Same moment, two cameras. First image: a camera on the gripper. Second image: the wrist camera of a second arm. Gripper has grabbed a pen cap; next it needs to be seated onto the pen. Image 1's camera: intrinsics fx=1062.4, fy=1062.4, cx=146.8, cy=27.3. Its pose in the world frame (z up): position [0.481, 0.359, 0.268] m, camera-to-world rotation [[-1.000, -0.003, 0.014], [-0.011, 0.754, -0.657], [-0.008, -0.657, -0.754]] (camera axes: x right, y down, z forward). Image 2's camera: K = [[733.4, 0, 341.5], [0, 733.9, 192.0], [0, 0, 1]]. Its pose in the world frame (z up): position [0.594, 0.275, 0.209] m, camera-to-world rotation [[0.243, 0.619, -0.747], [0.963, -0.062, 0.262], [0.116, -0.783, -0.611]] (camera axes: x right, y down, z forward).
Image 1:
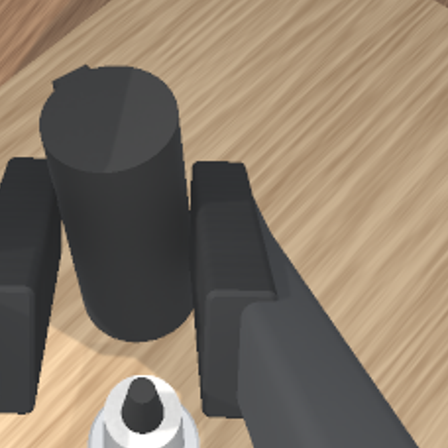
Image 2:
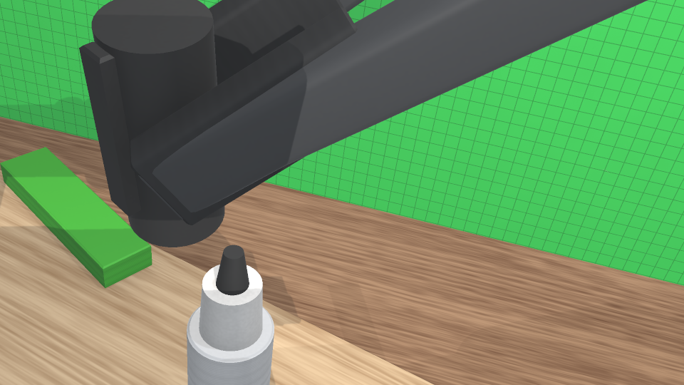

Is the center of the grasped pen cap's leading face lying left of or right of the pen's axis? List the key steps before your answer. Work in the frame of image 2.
Bottom at (177, 213), pen at (233, 251)
Gap along the axis ≈ 11.6 mm
Pushed straight on, it lands at (178, 257)
Its miss has a component of 55.1 px left
Scale that way ≈ 5.02 px/mm
Offset = 55.1 / 5.02 = 11.0 mm
Final answer: left
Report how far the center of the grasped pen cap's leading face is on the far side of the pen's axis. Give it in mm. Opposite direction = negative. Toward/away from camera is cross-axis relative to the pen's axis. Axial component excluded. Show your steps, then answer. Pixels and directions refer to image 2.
Image 2: bottom at (177, 213), pen at (233, 251)
Image 1: bottom at (140, 290), pen at (142, 390)
Let g be the gap along the axis, d the offset away from image 2's camera, and s the offset to the right in image 2
s ≈ -11.0 mm
In image 2 it looks 7.1 mm out along the axis: 0.73 g + 0.68 d + 0.03 s = 7.1
In image 1 it looks 0.2 mm across the axis (right is positive): 0.99 d - 0.15 s = 0.2
Solving: g = 11.5 mm, d = -1.5 mm
Final answer: -1.5
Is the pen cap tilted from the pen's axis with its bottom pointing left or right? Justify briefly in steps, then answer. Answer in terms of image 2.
Bottom at (177, 213)
30 mm back along its center line: (161, 83)
If it were straight, that would be at (173, 74)
The difference has a component of 11.8 px left
At about 6.26 px/mm, that's 11.8 / 6.26 = 1.9 mm
Its upper end leans asin(1.9 / 30) = 4° that way, so its bottom points right
Final answer: right
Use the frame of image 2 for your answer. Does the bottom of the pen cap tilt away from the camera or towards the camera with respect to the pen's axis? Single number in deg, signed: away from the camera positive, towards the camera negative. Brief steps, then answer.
Bottom at (177, 213)
30 mm back along its center line: (161, 83)
If it were straight, that would be at (173, 74)
The difference has a component of 8.7 px towards the camera
At about 3.08 px/mm, that's 8.7 / 3.08 = 2.8 mm
Its upper end leans asin(2.8 / 30) = 5° that way, so its bottom points away from the camera
Final answer: +5
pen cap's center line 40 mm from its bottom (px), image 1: (110, 124)
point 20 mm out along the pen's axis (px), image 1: (140, 333)
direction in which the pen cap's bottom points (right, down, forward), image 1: [0.09, 0.71, 0.70]
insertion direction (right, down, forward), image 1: [0.01, 0.66, 0.75]
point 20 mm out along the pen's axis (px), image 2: (236, 173)
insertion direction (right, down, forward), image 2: [-0.12, 0.78, 0.61]
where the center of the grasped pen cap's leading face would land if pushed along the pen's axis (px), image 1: (141, 324)
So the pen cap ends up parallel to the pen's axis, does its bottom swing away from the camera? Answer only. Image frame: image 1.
yes
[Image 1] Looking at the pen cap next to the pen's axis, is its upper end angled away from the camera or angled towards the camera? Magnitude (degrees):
away, 4°
